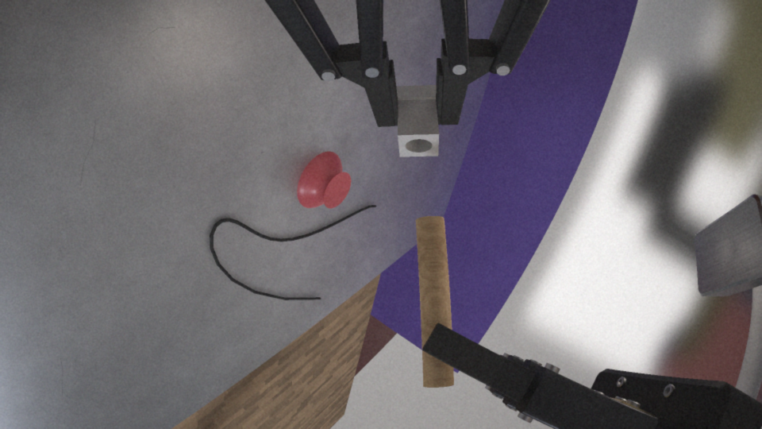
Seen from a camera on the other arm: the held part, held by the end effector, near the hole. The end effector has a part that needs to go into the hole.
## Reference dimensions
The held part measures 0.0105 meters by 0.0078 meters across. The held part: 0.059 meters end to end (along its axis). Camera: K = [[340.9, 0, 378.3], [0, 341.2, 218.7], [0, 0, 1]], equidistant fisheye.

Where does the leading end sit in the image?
(429, 219)

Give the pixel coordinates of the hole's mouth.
(418, 145)

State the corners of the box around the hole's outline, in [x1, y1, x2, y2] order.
[405, 139, 432, 152]

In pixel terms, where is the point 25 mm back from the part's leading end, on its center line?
(434, 287)

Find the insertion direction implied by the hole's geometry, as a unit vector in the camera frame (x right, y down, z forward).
[0.04, -0.87, 0.48]

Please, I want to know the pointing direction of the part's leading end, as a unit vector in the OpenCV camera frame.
[-0.03, -0.95, 0.32]

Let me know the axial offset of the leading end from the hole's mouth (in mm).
30

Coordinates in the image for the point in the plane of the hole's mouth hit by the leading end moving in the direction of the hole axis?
(427, 156)

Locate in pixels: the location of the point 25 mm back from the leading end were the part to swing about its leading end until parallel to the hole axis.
(431, 284)

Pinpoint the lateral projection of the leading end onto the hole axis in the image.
(420, 210)

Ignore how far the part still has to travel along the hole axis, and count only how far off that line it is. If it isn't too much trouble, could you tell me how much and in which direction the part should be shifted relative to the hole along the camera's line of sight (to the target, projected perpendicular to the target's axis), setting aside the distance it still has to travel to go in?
7 mm toward the camera

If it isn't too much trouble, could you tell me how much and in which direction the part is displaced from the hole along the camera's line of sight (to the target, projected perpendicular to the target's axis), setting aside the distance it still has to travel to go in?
7 mm away from the camera

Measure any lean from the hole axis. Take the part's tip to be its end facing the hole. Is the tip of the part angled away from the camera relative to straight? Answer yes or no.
no

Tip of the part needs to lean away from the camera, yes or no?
Yes

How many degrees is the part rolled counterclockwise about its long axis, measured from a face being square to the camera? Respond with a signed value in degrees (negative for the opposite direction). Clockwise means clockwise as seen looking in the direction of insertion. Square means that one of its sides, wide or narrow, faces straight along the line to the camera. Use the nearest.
-3

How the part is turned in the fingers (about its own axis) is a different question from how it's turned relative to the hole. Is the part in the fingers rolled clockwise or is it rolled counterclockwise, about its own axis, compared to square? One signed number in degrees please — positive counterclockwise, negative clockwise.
0

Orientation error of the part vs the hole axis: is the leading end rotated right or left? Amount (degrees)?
3 degrees left

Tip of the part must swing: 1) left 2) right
2
